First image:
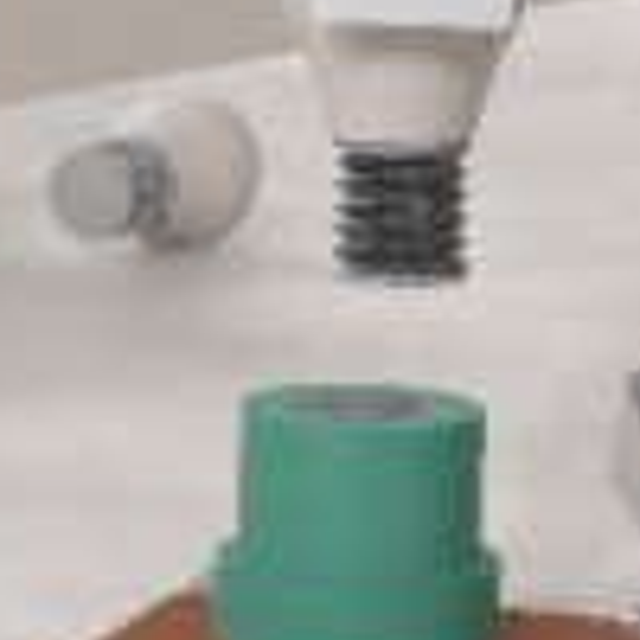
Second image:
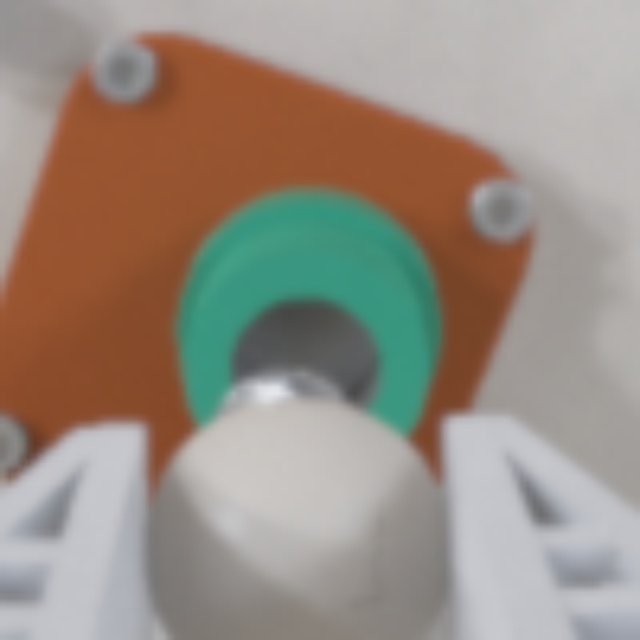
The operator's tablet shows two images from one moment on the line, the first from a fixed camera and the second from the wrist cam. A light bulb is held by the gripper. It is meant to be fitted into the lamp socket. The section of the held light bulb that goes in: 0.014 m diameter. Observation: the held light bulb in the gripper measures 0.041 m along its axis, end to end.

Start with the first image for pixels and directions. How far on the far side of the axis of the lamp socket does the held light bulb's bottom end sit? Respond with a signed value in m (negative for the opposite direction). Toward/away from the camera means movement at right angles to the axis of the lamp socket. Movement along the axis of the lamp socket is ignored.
-0.001

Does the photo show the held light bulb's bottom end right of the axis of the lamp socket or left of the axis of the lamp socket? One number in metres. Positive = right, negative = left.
0.003

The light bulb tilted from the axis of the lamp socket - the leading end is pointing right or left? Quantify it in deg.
Right, 1 degree

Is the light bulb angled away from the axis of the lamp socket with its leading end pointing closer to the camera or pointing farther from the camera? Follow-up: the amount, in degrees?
Closer, 4 degrees

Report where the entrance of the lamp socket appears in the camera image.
(362, 405)

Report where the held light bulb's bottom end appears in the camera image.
(399, 279)

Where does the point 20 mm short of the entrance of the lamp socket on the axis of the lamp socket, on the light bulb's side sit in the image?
(368, 204)

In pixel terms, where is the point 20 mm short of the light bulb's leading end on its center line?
(403, 75)

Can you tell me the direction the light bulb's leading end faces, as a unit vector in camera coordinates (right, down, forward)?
[0.00, 0.99, 0.11]

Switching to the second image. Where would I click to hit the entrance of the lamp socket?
(305, 370)

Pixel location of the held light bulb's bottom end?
(285, 440)

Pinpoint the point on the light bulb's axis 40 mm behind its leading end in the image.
(303, 608)

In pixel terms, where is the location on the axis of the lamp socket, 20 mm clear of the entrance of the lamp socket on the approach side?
(300, 431)

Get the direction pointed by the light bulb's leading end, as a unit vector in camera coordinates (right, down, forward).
[-0.05, -0.23, 0.97]

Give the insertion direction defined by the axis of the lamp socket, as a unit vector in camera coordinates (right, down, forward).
[0.02, -0.24, 0.97]

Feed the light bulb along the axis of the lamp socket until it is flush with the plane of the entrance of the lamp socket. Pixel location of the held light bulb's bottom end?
(289, 400)

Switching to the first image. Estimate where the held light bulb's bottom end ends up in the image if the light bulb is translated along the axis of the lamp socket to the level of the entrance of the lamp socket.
(395, 408)

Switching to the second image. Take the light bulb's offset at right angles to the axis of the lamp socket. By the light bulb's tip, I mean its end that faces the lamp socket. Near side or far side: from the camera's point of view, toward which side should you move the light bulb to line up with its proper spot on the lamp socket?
Near side

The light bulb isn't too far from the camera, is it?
Yes, it is.
